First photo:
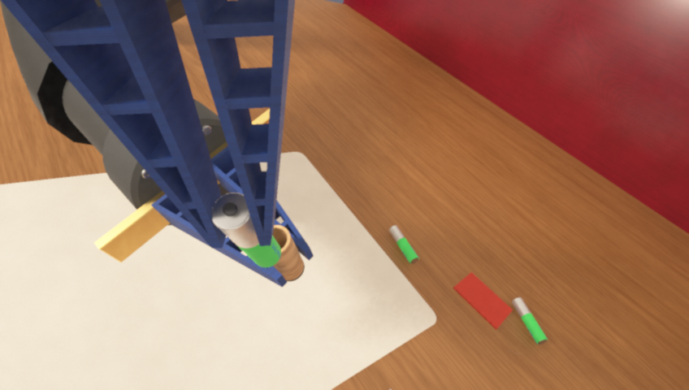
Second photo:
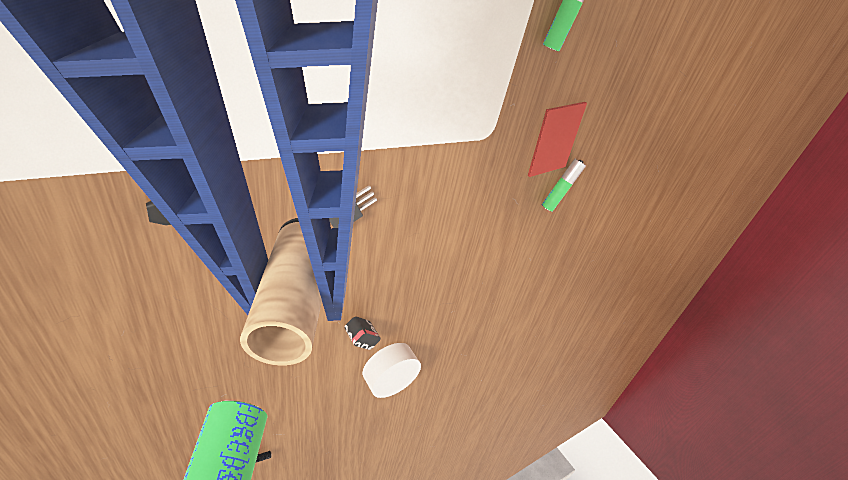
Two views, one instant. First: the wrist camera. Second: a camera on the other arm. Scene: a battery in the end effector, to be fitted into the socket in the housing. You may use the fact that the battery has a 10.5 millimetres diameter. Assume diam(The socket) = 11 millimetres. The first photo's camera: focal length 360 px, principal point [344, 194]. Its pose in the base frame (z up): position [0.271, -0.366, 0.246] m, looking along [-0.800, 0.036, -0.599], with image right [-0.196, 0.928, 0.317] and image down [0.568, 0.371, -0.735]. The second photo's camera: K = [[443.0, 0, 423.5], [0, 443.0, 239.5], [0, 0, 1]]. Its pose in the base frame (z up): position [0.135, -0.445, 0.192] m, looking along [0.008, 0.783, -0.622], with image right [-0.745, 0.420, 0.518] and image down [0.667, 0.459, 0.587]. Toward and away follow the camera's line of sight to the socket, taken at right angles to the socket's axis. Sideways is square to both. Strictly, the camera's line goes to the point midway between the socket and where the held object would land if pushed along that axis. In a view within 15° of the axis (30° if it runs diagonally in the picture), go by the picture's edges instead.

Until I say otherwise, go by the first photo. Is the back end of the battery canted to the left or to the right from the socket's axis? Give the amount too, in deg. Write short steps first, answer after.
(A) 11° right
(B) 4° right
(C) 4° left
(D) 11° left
Leading end at [267, 253]
30 mm back along its center line: [245, 227]
If it were straight, that would be at [240, 214]
The difference has a component of 6.7 px to the right
At about 3.29 px/mm, that's 6.7 / 3.29 = 2.0 mm
Its back end leans asin(2.0 / 30) = 4° that way, so its leading end points to the left
So: B
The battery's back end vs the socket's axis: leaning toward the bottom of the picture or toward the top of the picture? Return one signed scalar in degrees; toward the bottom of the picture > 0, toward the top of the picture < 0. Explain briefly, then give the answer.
Leading end at [267, 253]
30 mm back along its center line: [245, 227]
If it were straight, that would be at [240, 214]
The difference has a component of 12.9 px toward the bottom of the picture
At about 3.03 px/mm, that's 12.9 / 3.03 = 4.3 mm
Its back end leans asin(4.3 / 30) = 8° that way, so its leading end points toward the top of the picture
So: 8
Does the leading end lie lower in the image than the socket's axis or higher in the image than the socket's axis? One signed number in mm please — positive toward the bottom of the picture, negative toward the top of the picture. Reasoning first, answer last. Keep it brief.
Leading end at [267, 253], socket at [273, 239]
Gap along the axis ≈ 9.2 mm
Pushed straight in, it lands at [273, 262]
Its miss has a component of 23.3 px toward the bottom of the picture
Scale that way ≈ 2.35 px/mm
Offset = 23.3 / 2.35 = 9.9 mm
So: 9.9
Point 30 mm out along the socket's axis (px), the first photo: [251, 201]
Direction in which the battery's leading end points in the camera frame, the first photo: [0.02, 0.40, 0.91]
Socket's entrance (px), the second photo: [276, 344]
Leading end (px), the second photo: [239, 410]
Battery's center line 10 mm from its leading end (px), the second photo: [221, 468]
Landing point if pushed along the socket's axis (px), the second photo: [252, 368]
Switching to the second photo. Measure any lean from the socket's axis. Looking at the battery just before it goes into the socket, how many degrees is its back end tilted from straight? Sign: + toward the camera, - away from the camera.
-9°
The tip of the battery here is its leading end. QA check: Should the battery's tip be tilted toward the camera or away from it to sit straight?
The tip should be tilted 9° away from the camera.
